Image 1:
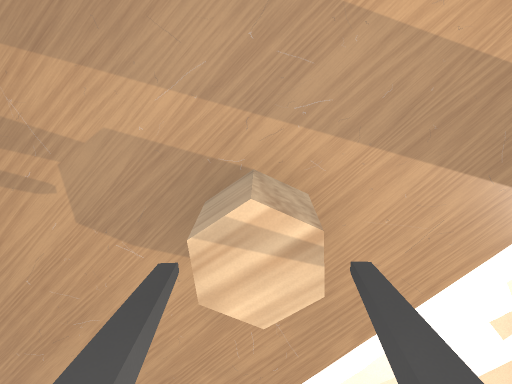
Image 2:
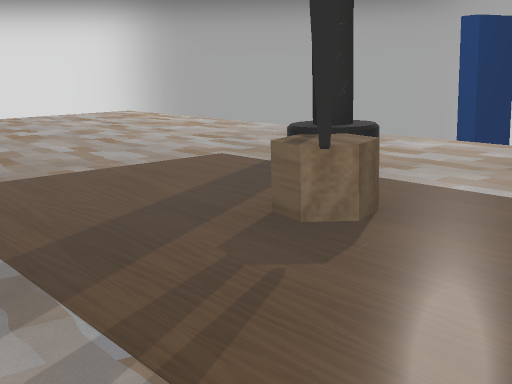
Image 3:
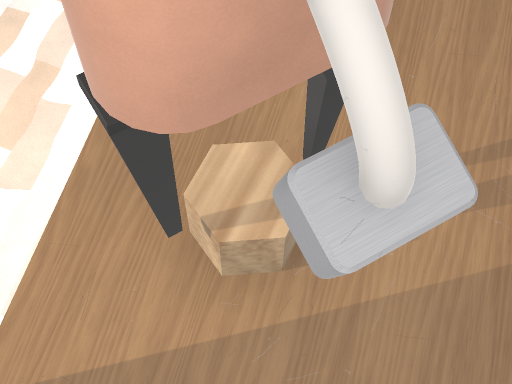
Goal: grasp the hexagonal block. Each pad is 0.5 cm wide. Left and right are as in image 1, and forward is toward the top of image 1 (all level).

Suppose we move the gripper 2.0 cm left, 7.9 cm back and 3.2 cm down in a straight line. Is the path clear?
Yes
